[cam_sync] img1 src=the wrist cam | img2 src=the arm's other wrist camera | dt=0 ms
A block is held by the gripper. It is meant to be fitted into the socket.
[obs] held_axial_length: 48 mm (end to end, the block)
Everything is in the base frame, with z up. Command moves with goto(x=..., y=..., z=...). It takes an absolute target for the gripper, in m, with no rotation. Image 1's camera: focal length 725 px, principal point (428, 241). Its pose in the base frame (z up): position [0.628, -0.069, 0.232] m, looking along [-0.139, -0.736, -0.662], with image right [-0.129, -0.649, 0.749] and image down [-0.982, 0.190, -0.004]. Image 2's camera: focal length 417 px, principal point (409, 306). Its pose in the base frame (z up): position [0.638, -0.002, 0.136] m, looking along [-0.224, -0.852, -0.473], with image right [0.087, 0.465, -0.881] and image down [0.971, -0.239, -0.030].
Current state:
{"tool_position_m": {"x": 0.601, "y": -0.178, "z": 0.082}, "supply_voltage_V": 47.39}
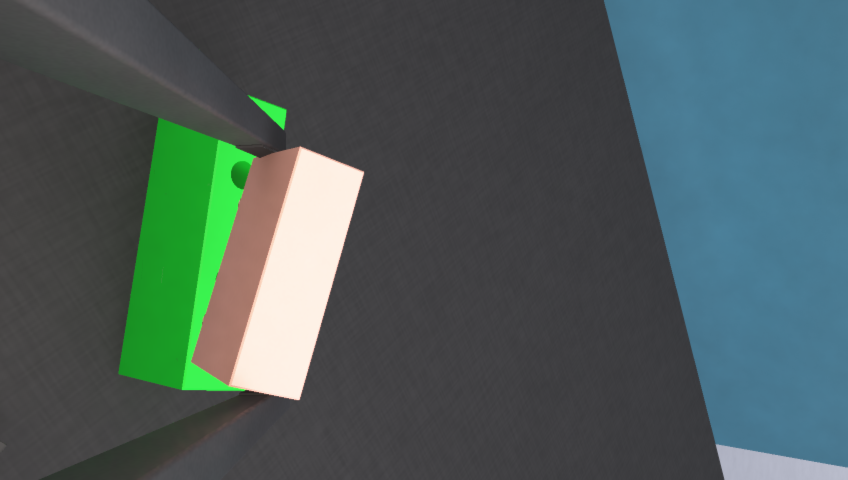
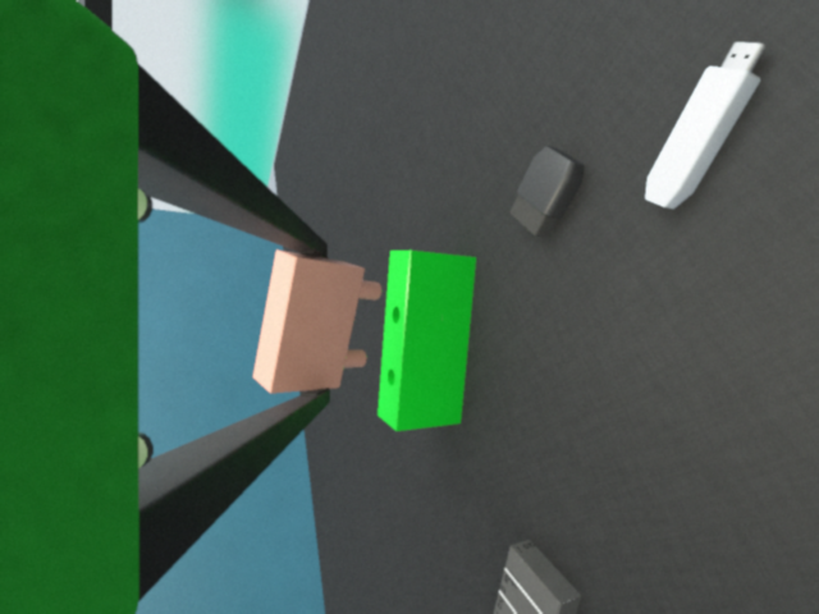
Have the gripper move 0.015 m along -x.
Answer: goto(x=0.586, y=-0.178, z=0.082)
